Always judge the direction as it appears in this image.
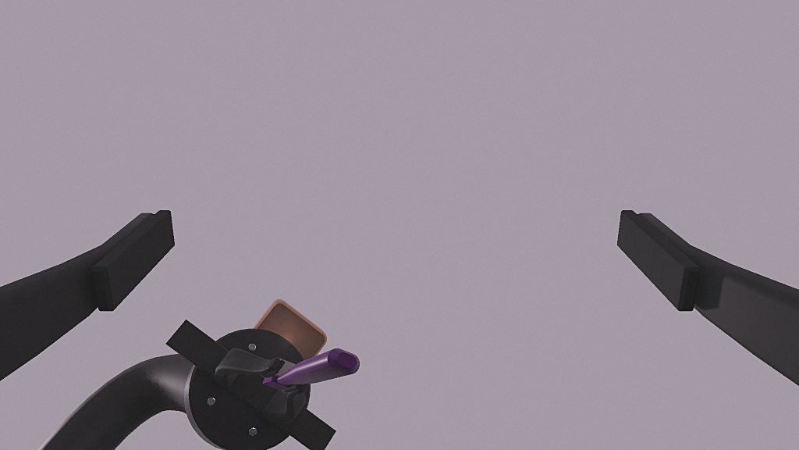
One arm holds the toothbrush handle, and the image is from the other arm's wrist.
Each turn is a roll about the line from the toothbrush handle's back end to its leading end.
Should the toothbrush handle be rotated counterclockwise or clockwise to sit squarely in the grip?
clockwise
